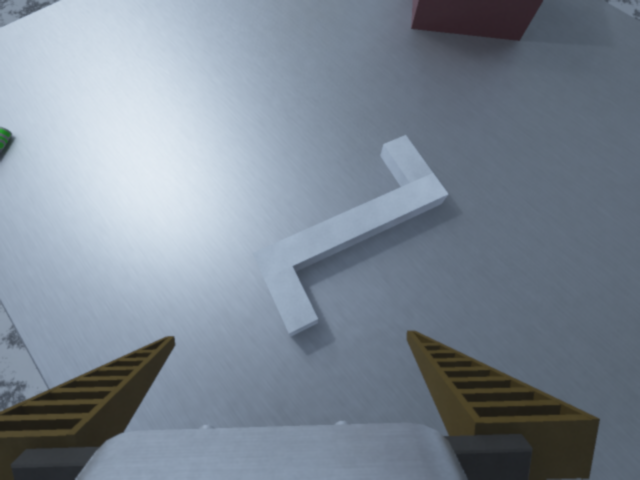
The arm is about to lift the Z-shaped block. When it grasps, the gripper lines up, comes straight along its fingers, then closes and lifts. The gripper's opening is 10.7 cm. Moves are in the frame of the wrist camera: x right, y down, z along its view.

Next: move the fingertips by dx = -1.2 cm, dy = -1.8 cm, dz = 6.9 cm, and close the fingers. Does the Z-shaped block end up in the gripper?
No.

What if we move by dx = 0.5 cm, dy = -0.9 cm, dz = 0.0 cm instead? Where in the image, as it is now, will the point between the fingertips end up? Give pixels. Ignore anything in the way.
(302, 318)

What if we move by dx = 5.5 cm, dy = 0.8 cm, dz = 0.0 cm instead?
(410, 355)
